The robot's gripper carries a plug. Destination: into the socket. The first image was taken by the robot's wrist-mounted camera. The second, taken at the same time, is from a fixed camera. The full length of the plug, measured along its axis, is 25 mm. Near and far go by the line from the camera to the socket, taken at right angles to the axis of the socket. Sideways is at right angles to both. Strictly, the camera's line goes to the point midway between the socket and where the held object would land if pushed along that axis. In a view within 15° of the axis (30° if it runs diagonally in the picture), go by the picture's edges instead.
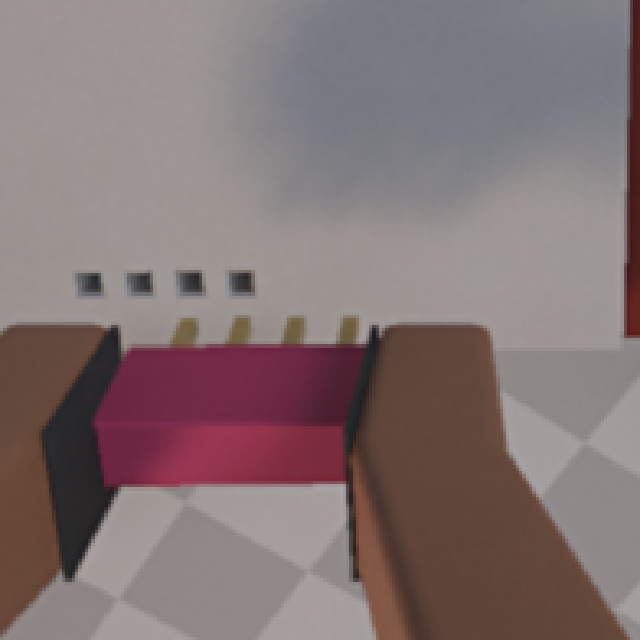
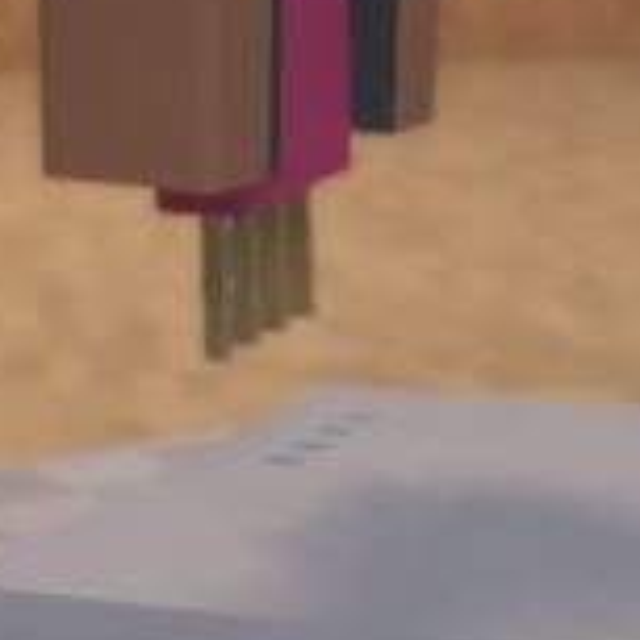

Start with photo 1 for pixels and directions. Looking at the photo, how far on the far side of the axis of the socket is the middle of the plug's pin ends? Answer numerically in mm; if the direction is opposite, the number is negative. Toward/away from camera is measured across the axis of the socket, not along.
-5.8
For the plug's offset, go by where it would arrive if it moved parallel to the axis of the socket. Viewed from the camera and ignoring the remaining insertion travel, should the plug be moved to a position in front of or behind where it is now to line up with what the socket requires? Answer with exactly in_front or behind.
behind
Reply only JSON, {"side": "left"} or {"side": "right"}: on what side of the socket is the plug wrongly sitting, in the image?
{"side": "right"}
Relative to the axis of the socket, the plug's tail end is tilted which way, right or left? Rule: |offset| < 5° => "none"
none
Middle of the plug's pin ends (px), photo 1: [270, 324]
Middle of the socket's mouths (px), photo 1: [164, 284]
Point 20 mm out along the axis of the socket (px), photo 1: [116, 372]
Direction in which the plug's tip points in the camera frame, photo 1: [-0.02, -0.47, 0.88]
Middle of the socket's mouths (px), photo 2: [324, 437]
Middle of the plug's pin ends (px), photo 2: [261, 337]
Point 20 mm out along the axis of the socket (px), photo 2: [321, 175]
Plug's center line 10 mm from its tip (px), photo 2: [257, 199]
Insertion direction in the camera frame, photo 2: [0.02, 1.00, 0.10]
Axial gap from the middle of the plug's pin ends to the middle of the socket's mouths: 9.9 mm
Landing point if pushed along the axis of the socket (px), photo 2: [263, 472]
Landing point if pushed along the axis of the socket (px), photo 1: [286, 283]
